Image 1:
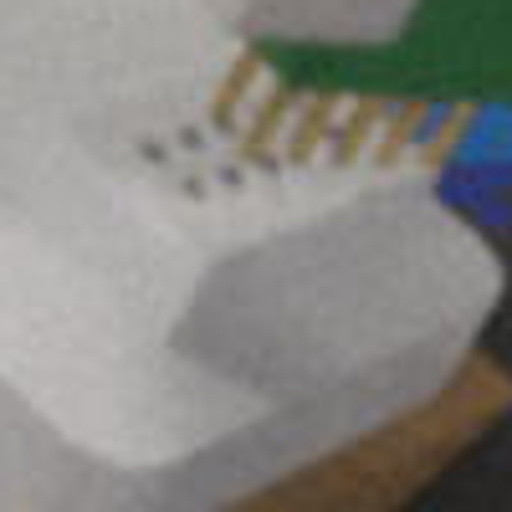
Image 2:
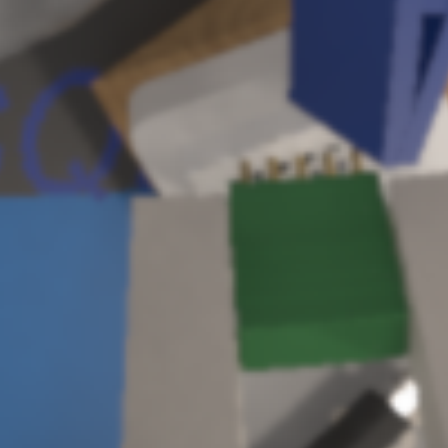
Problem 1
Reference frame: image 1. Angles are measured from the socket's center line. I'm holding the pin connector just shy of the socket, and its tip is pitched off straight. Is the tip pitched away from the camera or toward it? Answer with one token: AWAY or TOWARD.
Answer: TOWARD

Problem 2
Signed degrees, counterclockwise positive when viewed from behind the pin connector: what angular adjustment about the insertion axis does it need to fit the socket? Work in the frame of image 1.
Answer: +19

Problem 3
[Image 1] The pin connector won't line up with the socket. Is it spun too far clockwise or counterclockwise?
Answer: It's spun 19° too far clockwise.

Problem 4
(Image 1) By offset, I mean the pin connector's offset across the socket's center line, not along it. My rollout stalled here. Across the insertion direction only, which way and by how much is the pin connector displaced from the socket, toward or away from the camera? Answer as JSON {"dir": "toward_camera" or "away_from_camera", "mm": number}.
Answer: {"dir": "toward_camera", "mm": 4.8}

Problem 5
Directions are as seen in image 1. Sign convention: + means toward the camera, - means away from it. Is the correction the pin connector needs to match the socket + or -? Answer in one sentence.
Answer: The correction is -.

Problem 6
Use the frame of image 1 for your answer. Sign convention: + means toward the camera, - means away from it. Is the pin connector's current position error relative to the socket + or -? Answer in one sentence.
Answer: The error is +.

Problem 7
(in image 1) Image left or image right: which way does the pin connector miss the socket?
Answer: Image right

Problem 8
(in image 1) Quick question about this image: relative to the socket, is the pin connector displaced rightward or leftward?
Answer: It's displaced rightward.
